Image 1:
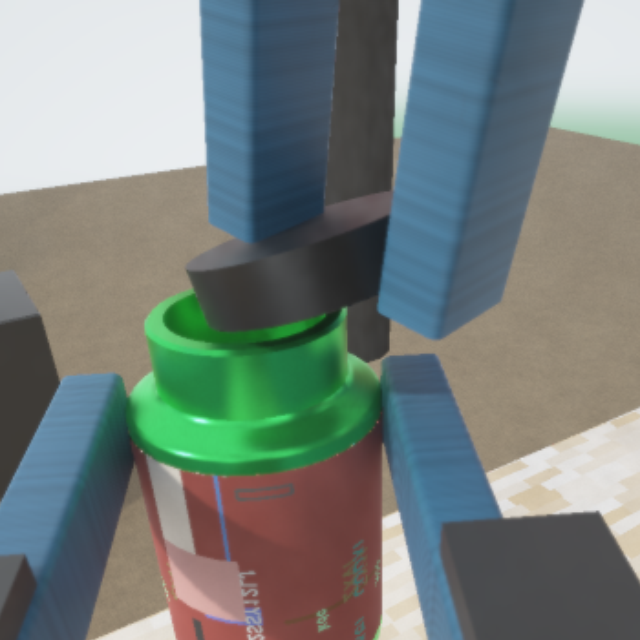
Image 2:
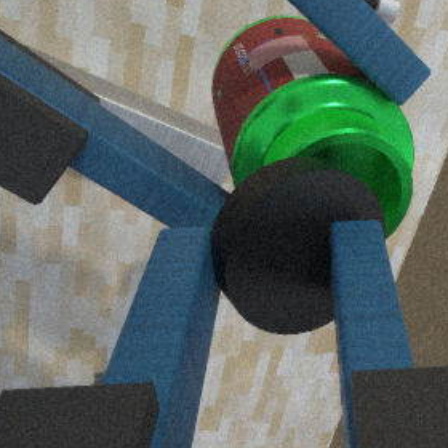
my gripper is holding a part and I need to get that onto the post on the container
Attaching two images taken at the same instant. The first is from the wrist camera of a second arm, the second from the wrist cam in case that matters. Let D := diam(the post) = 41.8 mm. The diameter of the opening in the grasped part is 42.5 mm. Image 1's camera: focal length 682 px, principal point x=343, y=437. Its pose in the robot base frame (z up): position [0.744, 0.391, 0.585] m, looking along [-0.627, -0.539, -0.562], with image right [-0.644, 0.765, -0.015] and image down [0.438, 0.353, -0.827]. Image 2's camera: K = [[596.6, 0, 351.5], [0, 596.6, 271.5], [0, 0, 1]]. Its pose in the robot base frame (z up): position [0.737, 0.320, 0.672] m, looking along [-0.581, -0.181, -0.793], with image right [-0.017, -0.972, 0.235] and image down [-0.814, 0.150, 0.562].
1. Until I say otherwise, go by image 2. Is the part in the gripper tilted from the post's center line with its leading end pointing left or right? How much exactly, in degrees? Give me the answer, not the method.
Left, 16 degrees
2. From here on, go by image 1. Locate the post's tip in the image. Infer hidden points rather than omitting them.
x=246, y=310
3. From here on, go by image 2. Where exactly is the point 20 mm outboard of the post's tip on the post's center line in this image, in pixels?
x=364, y=238
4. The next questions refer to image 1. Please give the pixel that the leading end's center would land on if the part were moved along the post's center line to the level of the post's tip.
x=322, y=320
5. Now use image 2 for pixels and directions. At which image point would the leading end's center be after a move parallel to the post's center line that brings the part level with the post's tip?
x=286, y=225
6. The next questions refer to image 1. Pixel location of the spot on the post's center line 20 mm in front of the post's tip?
x=235, y=212
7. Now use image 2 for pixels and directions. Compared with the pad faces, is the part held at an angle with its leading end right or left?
Left
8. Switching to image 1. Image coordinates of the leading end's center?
x=320, y=285
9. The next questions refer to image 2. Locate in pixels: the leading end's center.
x=291, y=239
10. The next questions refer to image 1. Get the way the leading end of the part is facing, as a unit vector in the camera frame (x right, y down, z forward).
[0.29, 0.87, 0.41]
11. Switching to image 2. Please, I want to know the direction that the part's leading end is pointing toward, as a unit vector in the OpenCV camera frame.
[-0.52, -0.44, 0.74]
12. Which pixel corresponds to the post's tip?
x=343, y=200
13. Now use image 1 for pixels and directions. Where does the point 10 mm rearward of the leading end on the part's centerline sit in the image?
x=304, y=234
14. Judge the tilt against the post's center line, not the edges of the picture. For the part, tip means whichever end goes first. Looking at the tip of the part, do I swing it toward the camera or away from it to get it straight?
Away
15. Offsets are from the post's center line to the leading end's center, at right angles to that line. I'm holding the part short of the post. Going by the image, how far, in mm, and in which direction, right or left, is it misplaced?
15 mm, right
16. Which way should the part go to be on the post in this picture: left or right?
left
